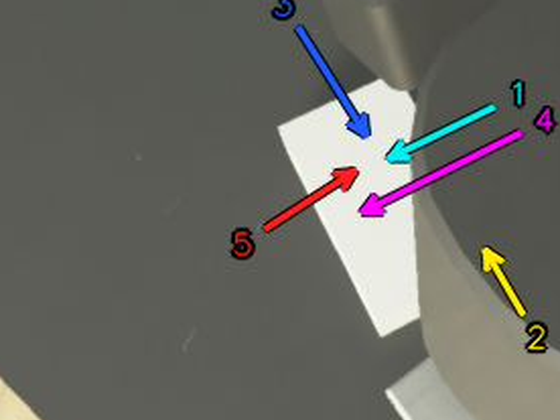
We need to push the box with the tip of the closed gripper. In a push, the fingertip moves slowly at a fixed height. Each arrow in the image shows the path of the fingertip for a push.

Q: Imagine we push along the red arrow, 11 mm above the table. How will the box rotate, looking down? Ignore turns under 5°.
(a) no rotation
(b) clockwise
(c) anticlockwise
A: b
